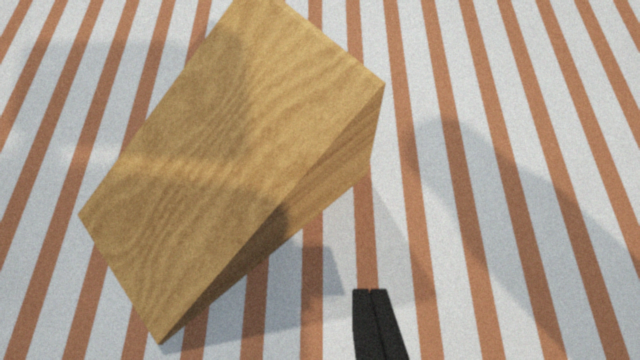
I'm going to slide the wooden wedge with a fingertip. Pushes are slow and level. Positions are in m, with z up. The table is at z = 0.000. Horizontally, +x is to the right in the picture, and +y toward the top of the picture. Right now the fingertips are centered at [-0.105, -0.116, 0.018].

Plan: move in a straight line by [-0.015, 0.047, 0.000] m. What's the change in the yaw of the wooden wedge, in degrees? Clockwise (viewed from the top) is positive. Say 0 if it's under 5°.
-19
